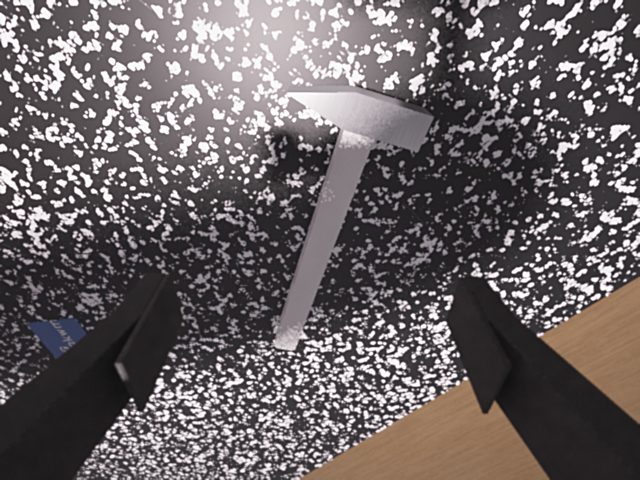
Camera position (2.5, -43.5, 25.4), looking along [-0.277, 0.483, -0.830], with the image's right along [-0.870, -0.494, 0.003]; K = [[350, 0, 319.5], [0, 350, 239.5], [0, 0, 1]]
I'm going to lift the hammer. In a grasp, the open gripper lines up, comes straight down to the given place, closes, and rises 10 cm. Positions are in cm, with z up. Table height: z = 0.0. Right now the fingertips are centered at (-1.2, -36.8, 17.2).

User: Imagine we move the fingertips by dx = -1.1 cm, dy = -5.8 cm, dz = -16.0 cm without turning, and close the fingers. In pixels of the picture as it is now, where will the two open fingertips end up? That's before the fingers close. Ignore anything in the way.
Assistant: (309, 65) and (447, 68)

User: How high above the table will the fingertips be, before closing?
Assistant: 1.3 cm

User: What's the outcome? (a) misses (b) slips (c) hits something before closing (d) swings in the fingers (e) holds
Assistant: a

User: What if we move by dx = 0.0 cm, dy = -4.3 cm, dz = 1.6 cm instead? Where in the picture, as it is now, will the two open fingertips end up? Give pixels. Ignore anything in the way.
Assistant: (212, 220) and (606, 224)

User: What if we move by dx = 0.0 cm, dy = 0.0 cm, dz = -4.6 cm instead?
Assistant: (214, 221) and (417, 223)

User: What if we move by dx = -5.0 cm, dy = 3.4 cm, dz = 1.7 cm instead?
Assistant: (271, 440) and (508, 441)

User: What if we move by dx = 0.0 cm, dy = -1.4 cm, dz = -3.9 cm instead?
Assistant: (222, 204) and (443, 206)

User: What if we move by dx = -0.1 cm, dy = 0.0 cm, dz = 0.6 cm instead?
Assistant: (175, 312) and (460, 314)

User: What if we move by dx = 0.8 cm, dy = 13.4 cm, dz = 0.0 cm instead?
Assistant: (81, 467) and (256, 467)

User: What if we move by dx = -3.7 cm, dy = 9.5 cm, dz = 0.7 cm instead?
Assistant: (190, 471) and (378, 471)
